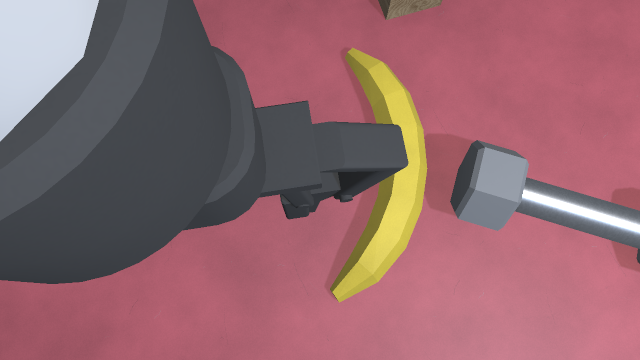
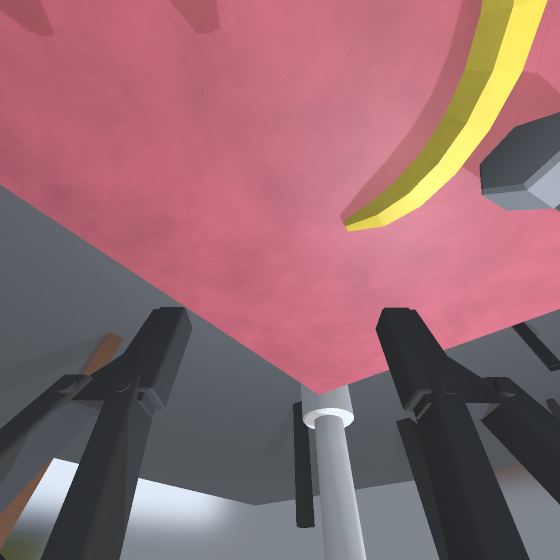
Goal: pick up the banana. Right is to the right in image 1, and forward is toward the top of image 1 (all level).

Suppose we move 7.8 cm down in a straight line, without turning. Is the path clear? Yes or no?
Yes
